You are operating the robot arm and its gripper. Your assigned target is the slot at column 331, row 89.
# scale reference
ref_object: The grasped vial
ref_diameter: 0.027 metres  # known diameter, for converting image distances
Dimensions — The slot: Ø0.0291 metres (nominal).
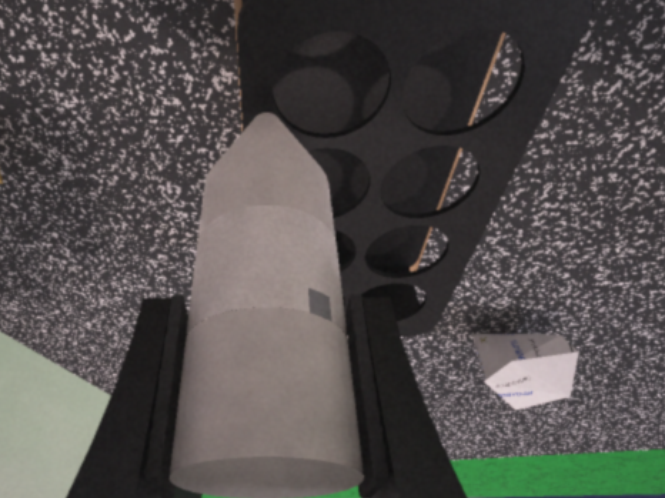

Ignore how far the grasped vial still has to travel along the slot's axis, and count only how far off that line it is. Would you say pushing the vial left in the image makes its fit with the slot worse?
Yes
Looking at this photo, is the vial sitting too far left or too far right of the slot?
It's sitting too far left.
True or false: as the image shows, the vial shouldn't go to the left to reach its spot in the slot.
True
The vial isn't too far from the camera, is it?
Yes, it is.
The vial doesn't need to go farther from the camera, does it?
No, it doesn't.
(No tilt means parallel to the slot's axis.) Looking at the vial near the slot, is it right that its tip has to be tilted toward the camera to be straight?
No
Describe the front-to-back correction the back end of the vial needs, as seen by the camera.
Leaning toward the camera
